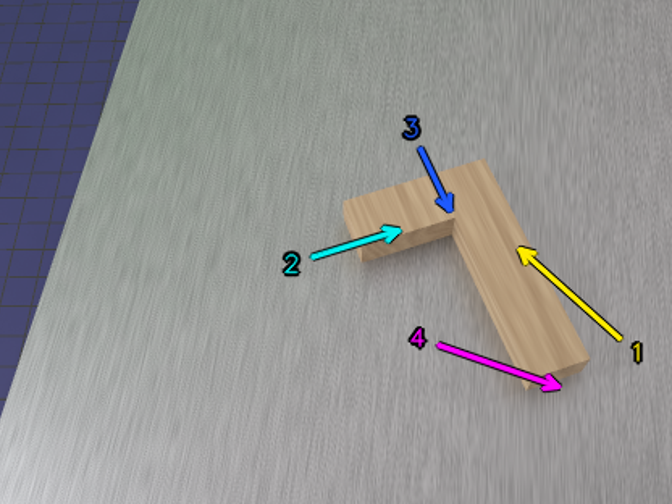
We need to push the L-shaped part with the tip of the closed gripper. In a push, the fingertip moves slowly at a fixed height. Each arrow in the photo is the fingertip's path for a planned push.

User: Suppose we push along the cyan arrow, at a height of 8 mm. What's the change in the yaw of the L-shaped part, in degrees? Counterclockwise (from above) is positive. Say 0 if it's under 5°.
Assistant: -14
